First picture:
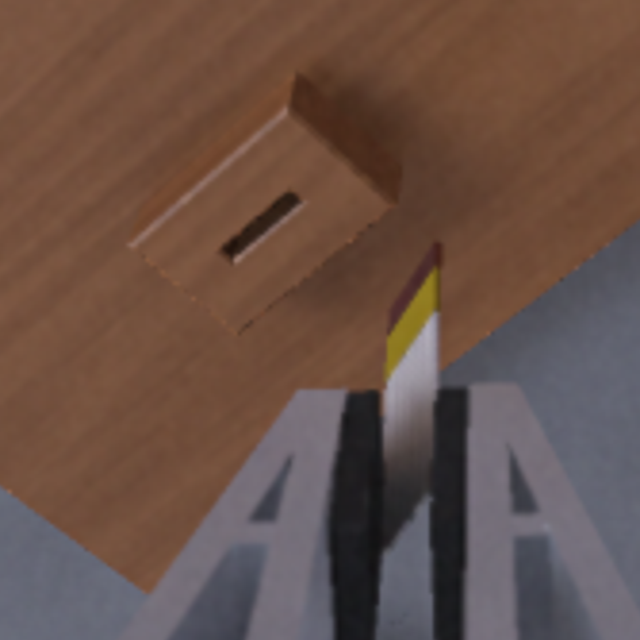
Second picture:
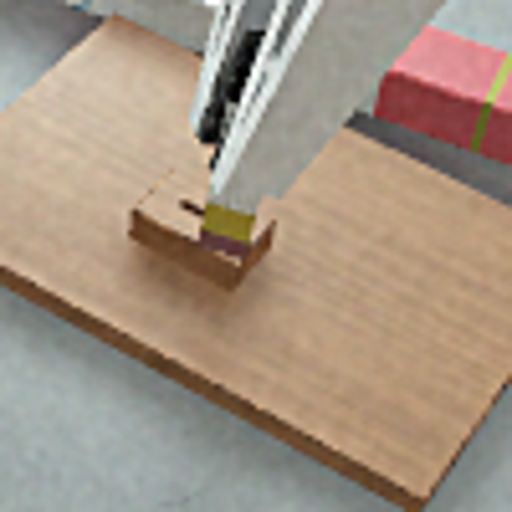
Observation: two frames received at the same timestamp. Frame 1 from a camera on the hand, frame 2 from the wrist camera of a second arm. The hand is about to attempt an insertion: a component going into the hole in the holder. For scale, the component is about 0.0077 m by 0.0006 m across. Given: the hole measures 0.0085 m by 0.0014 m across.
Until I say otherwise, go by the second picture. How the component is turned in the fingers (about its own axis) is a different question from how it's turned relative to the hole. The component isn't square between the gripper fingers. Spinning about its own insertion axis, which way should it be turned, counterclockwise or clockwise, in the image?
counterclockwise
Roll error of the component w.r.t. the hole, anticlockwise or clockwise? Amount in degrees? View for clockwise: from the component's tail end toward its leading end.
16° anticlockwise
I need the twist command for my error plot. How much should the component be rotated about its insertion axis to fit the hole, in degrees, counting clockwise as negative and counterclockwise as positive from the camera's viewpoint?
-16°
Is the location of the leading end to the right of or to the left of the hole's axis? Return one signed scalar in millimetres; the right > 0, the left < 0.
4
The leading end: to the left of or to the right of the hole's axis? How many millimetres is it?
4 mm right
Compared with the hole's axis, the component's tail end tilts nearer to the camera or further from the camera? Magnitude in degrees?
2° nearer
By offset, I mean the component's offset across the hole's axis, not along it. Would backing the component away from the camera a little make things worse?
No
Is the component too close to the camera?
Yes.
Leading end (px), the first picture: (415, 277)
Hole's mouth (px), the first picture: (261, 227)
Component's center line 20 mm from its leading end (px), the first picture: (410, 427)
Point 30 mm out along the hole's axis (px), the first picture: (204, 457)
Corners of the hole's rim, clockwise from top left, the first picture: (220, 251), (290, 191), (302, 202), (232, 262)
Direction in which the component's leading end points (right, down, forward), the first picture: [-0.03, -0.54, 0.84]
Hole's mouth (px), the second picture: (204, 214)
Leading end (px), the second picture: (221, 252)
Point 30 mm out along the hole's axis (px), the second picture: (227, 71)
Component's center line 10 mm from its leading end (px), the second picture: (231, 207)
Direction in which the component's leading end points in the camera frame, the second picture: [-0.14, 0.66, 0.74]
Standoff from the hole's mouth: 5 mm
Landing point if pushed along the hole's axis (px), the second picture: (217, 274)
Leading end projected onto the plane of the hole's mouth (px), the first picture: (419, 243)
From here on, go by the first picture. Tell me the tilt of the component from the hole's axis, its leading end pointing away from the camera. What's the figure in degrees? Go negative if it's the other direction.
1
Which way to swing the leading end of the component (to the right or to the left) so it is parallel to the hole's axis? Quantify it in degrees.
2° right
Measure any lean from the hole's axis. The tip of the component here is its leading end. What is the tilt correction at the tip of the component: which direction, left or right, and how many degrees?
Right, 2°
